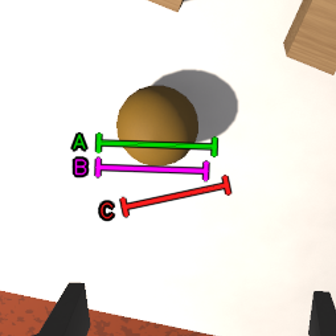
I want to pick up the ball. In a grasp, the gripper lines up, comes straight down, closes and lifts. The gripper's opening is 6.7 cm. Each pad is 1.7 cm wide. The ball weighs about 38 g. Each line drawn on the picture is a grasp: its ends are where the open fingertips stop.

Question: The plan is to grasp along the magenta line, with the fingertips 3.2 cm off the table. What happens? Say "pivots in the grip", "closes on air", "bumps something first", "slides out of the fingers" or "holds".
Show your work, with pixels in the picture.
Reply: Open fingertips: [98, 167] and [205, 171]
Way in: clear.
The fingers overlap it by 0.9 cm from their tips.
They meet a corner or a slope.
That's too steep for friction to hold.
Answer: slides out of the fingers
